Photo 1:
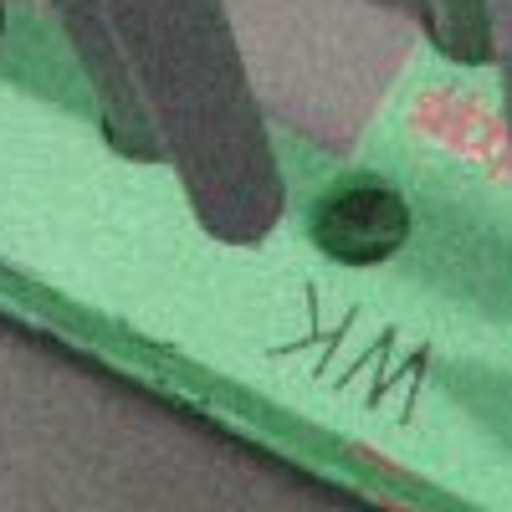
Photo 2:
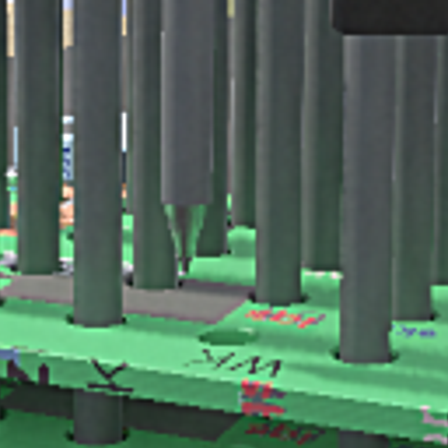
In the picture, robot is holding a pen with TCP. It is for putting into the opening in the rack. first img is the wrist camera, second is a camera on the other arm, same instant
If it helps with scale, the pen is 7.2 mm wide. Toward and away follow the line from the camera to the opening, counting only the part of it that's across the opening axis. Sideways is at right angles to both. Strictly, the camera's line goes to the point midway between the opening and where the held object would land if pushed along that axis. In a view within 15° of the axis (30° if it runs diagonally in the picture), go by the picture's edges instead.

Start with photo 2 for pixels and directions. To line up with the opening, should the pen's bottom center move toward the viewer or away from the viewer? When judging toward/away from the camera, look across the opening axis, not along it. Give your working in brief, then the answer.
Photo 2: bottom at [185, 273], opening at [227, 335]
Photo 1: bottom at [258, 247], opening at [359, 215]
Let g be the gap along the axis, d the offset away from photo 2's camera, and s the offset to the right in photo 2
s ≈ -6.0 mm
In photo 2 it looks 8.3 mm out along the axis: 0.95 g + 0.31 d = 8.3
In photo 1 it looks 0.0 mm out along the axis: 0.36 g + 0.86 d - 0.37 s = 0.0
Solving: g = 11.1 mm, d = -7.2 mm
Final answer: Away
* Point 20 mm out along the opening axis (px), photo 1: [332, 125]
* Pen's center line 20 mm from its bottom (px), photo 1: [220, 152]
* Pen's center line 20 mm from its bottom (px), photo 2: [187, 130]
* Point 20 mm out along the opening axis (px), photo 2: [228, 197]
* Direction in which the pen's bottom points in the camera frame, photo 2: [-0.02, 0.99, 0.15]
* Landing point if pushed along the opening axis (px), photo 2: [184, 351]
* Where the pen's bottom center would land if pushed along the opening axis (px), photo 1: [276, 291]
